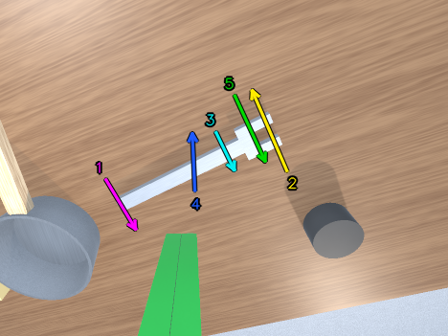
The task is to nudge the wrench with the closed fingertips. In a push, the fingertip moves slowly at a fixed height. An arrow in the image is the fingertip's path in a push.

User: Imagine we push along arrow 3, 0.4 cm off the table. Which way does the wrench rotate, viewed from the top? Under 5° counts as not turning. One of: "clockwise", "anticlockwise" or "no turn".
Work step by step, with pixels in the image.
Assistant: The push goes from (215, 132) to (234, 170).
In the image, it goes mostly down.
The center of mass is at (198, 165).
The push's line passes right of the center of mass.
Pushing down, right of the center of mass, turns it clockwise.
Answer: clockwise
